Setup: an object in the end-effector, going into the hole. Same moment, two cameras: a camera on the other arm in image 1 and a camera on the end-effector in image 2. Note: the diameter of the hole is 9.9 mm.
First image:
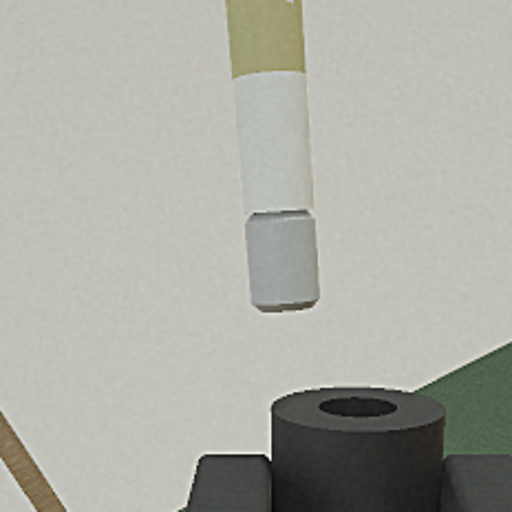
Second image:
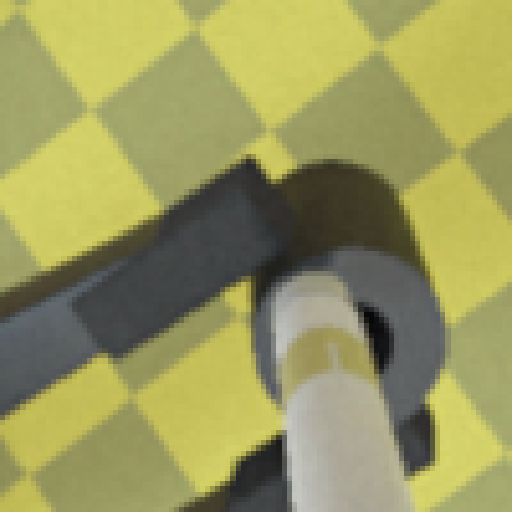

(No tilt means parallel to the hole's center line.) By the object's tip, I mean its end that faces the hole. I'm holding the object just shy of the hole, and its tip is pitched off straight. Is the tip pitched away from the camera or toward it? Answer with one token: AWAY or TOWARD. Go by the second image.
AWAY

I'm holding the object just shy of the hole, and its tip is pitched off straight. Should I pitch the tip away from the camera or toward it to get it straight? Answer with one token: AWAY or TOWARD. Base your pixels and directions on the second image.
TOWARD

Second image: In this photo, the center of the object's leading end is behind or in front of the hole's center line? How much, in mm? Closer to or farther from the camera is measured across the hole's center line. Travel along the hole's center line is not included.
in front, 8.3 mm

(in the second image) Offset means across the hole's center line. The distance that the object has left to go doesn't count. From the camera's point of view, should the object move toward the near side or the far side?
Toward the far side.

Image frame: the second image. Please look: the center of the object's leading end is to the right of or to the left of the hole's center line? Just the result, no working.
left

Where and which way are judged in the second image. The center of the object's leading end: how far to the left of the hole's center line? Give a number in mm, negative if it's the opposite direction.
+3.2
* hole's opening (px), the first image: (357, 406)
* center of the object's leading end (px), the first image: (286, 309)
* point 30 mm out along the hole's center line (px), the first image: (364, 146)
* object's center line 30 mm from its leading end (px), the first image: (265, 31)
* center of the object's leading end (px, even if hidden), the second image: (313, 311)
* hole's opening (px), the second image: (350, 345)
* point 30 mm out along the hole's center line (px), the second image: (370, 443)
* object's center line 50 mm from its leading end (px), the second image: (341, 448)
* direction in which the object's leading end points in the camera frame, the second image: [0.00, -0.34, 0.94]
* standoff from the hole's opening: 11.9 mm
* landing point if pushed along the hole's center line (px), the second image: (308, 278)
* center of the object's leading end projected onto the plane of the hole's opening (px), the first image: (286, 405)

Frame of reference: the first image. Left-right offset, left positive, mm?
8.9 mm
